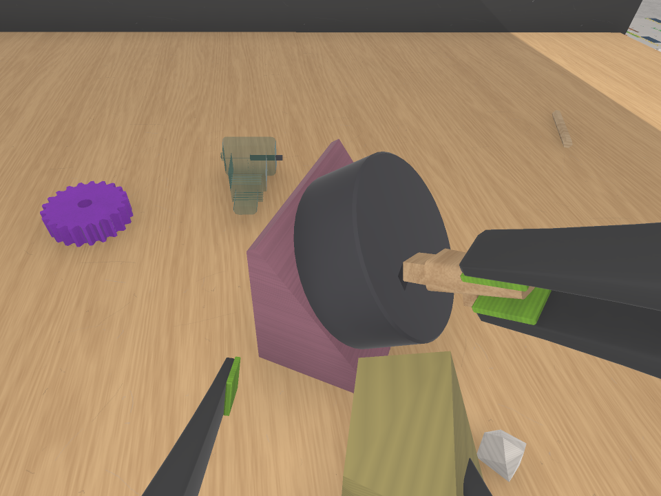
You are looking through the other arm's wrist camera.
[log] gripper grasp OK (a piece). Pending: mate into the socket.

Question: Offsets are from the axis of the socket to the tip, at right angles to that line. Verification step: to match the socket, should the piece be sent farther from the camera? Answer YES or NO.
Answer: YES
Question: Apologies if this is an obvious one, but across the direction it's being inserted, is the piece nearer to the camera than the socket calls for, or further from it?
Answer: nearer
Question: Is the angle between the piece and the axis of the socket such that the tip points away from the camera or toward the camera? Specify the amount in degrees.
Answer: away, 9°
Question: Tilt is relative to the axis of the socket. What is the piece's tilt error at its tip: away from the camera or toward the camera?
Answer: The tip is off by 9° away from the camera.
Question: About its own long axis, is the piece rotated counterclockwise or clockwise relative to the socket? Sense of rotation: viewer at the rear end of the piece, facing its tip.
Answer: clockwise
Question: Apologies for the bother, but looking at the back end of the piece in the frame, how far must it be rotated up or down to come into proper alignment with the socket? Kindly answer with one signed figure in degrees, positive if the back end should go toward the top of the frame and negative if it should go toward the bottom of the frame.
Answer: +17°
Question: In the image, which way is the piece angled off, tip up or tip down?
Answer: Tip up
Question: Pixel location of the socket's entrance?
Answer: (404, 274)
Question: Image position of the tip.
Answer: (411, 265)
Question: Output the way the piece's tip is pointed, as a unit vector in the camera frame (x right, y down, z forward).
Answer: [-0.69, -0.09, 0.72]
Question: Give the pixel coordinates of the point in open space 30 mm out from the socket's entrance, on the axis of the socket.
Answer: (475, 260)
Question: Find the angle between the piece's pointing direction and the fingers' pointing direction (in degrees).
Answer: 0°
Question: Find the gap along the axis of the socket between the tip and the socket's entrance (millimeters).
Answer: 21.4 mm
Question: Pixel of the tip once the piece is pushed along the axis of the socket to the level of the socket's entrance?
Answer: (357, 277)
